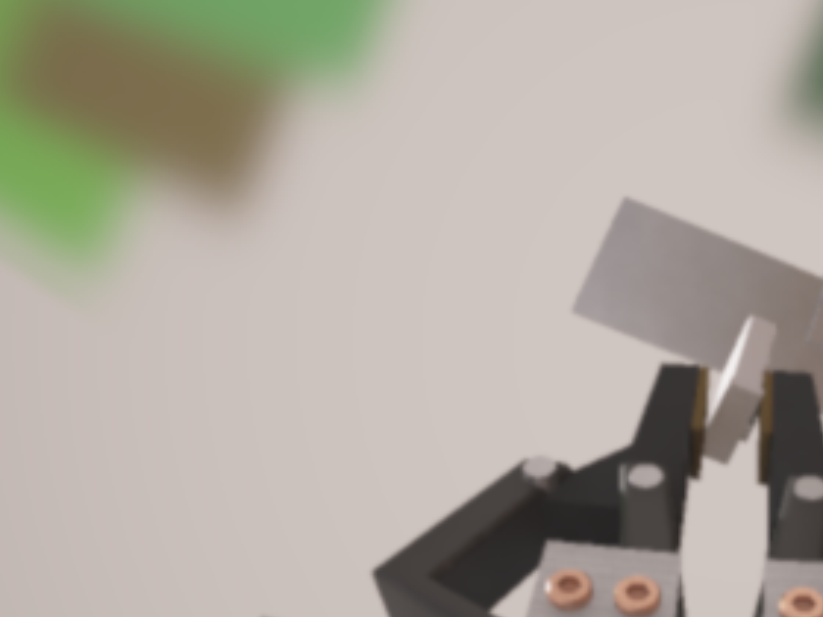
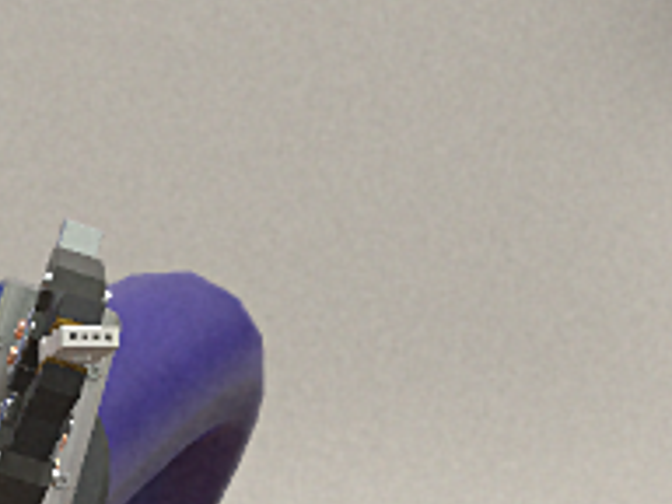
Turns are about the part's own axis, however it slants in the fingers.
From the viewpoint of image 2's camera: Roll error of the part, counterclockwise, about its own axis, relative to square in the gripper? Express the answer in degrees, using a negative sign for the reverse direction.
17.7
